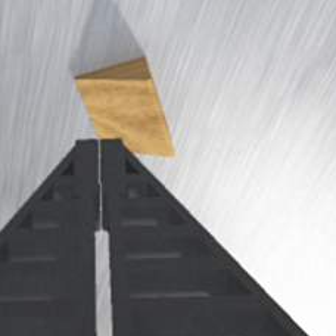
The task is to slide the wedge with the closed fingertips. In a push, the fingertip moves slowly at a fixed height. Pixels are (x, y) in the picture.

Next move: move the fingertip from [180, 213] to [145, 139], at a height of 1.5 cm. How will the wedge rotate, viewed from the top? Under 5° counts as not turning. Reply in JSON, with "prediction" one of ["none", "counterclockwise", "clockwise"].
{"prediction": "none"}
